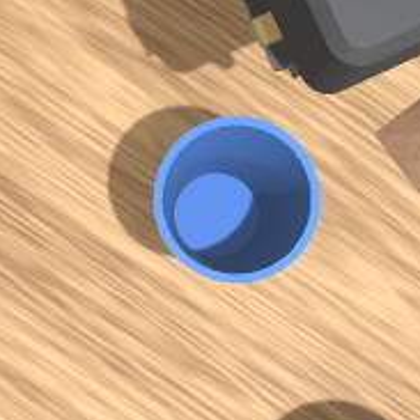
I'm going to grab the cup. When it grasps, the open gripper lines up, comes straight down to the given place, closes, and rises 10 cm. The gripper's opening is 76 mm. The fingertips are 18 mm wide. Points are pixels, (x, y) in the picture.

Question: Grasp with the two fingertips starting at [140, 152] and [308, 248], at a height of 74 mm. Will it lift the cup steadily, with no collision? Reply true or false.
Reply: true
